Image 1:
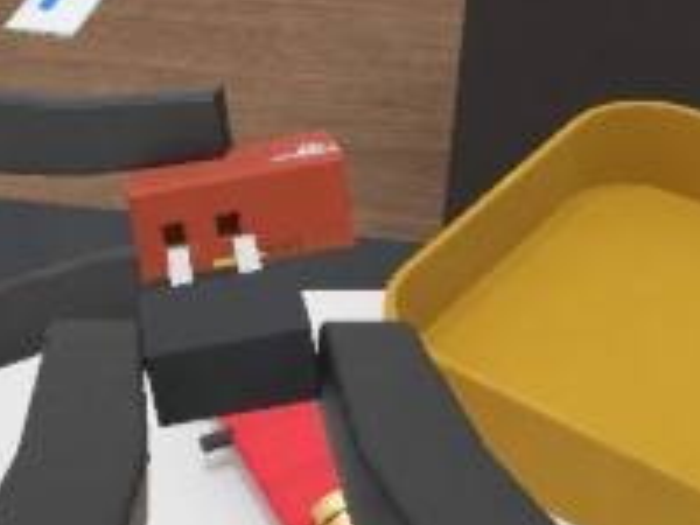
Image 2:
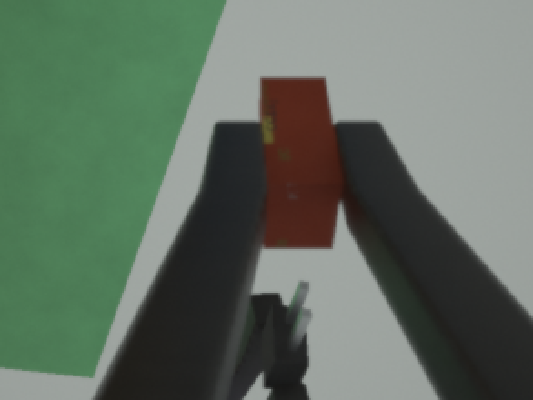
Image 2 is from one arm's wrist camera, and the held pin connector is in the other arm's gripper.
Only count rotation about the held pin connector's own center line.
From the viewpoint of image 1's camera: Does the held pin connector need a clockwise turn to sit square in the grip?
yes
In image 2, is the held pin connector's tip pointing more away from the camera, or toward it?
toward
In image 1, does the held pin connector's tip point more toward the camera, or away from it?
away
